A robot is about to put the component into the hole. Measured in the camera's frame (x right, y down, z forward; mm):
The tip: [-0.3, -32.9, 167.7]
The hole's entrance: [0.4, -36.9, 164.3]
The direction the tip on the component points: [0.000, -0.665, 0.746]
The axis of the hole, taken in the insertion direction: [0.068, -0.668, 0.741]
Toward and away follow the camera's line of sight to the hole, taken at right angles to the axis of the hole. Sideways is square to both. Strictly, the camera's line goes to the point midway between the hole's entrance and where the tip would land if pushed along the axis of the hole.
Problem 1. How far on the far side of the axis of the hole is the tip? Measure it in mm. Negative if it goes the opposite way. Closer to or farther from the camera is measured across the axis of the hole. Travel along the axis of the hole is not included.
5

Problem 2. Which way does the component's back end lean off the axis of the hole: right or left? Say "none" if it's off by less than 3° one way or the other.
right

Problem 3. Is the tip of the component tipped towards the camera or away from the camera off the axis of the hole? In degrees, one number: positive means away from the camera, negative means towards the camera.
1
